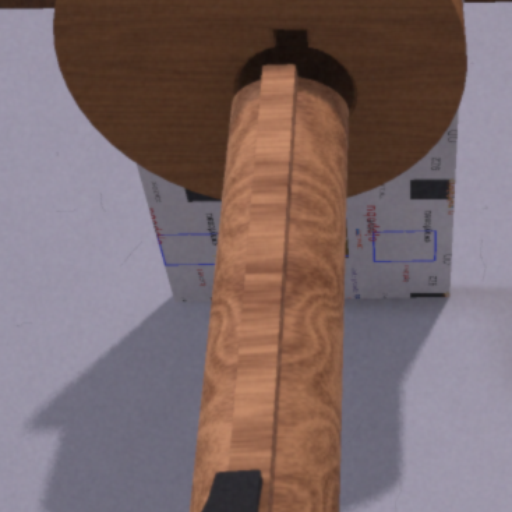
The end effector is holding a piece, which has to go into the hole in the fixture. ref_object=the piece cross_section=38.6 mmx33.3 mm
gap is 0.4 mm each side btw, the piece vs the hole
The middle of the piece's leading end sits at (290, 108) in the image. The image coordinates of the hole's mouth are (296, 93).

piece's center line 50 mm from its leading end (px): (281, 266)
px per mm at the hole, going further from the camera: 2.6
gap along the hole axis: 5.9 mm

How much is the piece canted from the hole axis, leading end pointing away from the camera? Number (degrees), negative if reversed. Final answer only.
-14

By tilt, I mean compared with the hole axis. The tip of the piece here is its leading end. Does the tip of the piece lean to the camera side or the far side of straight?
It leans to the camera side, by 14°.

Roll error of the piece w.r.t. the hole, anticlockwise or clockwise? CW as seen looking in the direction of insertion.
anticlockwise
